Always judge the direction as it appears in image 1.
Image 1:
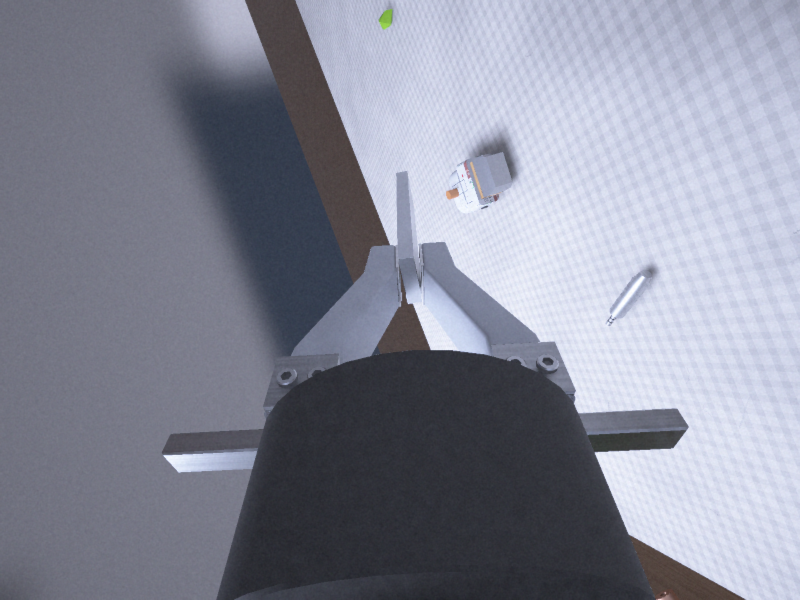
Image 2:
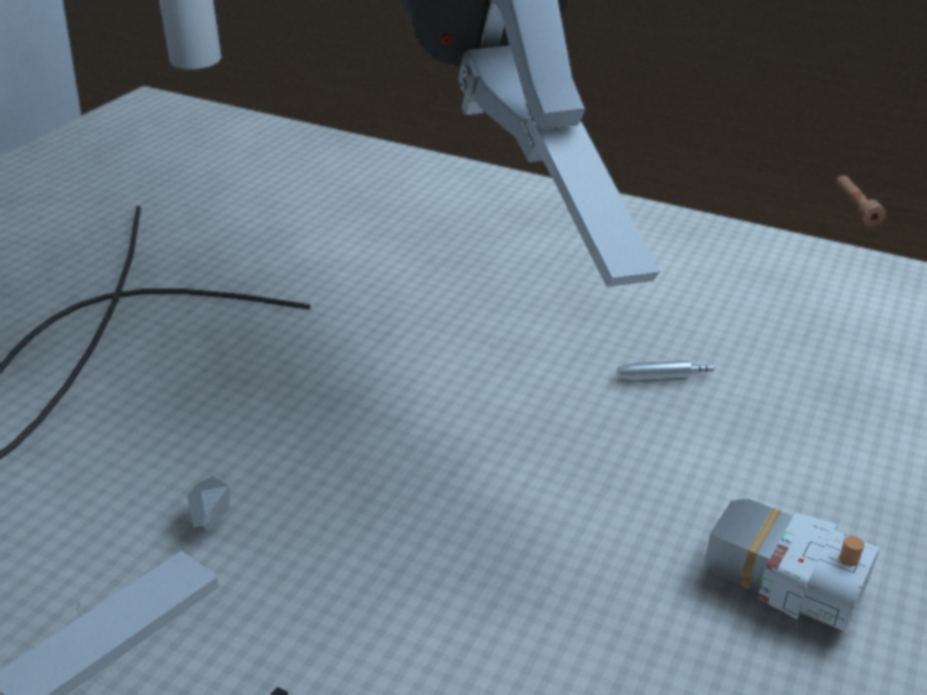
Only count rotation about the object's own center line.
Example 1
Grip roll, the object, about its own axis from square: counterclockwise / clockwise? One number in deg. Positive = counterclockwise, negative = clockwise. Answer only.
7
